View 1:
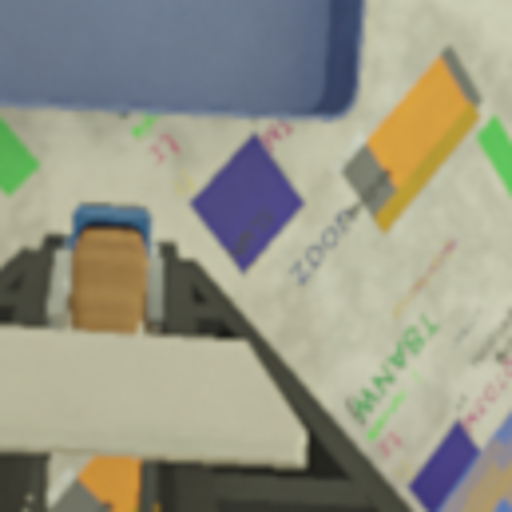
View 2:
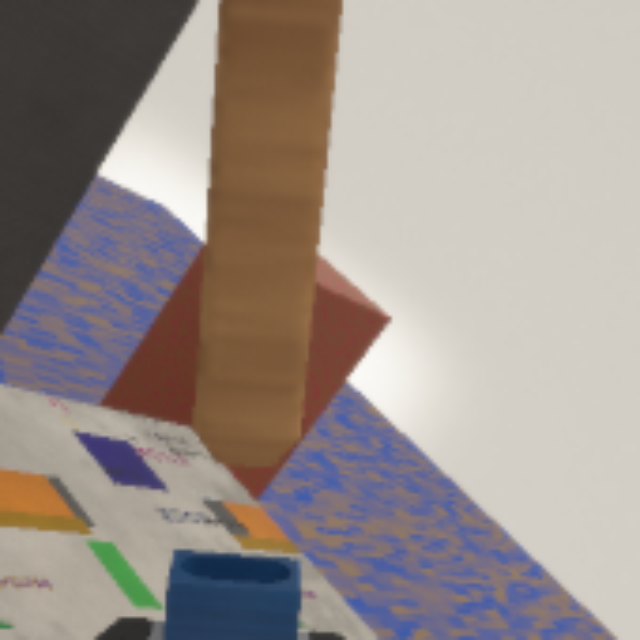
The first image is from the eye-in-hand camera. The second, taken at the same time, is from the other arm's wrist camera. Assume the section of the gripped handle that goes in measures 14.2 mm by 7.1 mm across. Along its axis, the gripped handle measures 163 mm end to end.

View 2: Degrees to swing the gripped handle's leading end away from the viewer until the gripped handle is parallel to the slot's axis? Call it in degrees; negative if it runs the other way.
0.0
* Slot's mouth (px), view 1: (111, 239)
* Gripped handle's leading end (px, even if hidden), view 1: (110, 245)
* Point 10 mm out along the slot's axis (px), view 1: (110, 243)
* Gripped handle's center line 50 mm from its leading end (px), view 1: (108, 270)
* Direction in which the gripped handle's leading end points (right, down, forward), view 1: [-0.06, -0.03, 1.00]
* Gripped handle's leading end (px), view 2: (244, 460)
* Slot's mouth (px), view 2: (236, 568)
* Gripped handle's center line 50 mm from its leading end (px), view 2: (276, 57)
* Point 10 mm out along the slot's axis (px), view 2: (241, 501)
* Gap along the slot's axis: 15.8 mm
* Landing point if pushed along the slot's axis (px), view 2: (236, 568)
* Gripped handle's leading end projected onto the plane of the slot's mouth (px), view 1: (111, 239)
